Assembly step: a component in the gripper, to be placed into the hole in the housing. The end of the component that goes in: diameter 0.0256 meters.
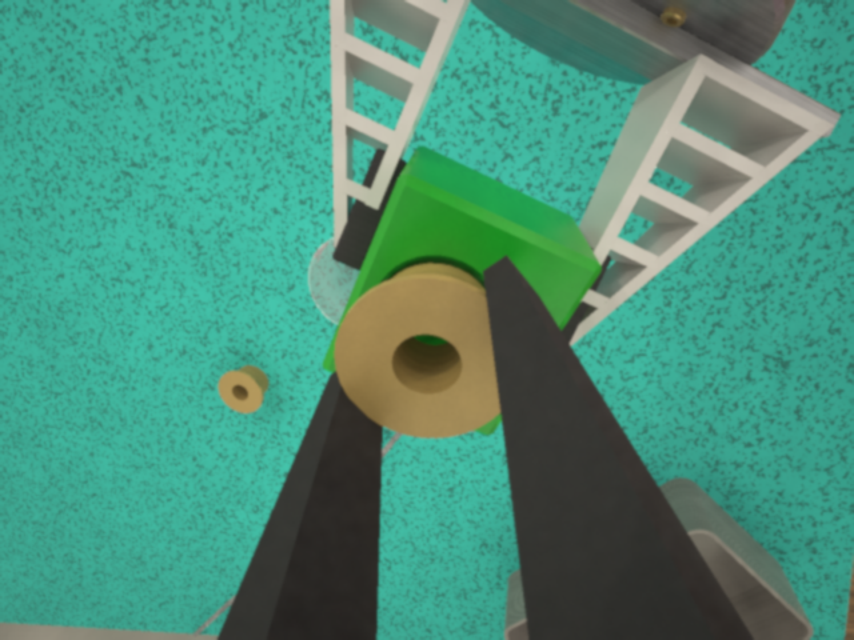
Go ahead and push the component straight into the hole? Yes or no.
Yes. It's lined up and straight, so guide it straight in.

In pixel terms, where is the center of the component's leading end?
(434, 319)

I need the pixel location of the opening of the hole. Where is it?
(434, 314)

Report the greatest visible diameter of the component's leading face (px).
118 px

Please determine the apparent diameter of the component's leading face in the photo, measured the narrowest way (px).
104 px

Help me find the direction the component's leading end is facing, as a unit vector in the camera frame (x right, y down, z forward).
[0.08, -0.46, 0.88]

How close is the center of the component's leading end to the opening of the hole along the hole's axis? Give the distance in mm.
2 mm

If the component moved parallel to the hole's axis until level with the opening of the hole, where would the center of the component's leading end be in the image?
(434, 314)
